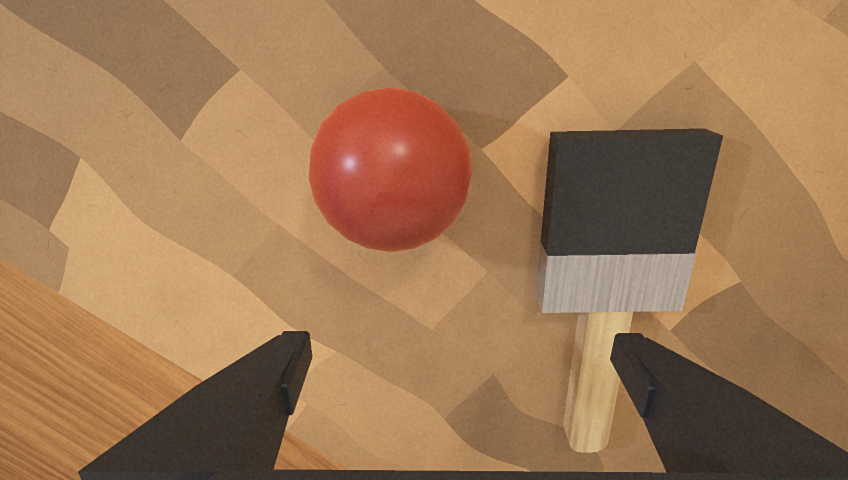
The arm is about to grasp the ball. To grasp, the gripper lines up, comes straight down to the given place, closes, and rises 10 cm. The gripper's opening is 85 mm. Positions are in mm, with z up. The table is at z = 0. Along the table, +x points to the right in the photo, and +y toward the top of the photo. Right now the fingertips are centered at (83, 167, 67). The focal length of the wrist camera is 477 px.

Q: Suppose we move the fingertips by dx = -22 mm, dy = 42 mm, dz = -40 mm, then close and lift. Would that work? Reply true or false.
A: true

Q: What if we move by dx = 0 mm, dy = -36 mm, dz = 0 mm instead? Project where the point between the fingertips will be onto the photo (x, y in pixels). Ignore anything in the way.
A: (457, 437)
